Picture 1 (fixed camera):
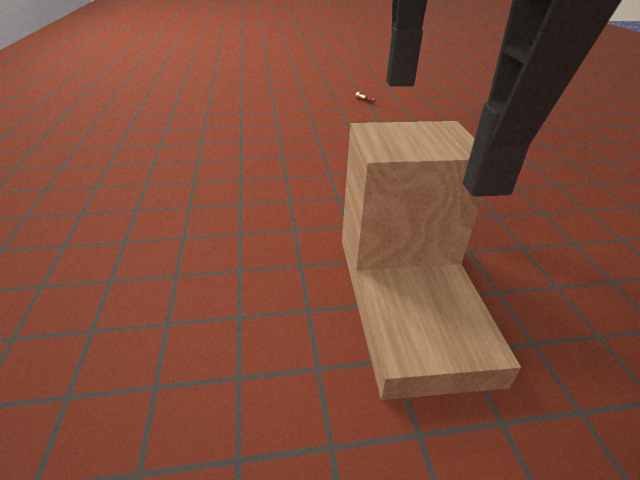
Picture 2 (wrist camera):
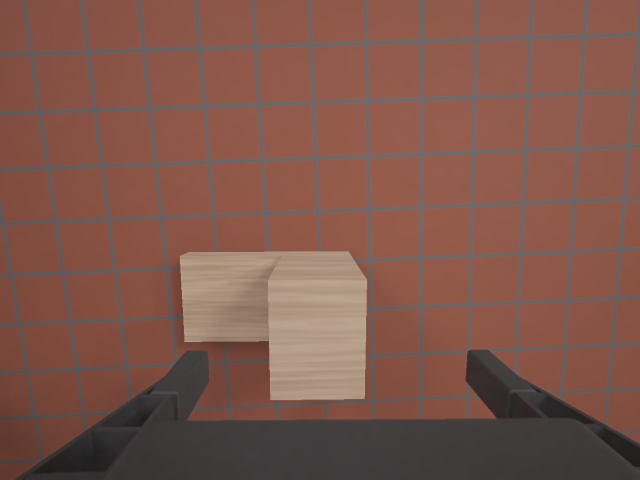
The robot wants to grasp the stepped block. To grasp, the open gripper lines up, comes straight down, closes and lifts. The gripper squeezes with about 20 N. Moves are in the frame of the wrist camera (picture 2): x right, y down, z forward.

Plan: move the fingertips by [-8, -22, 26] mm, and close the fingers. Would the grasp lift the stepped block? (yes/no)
yes
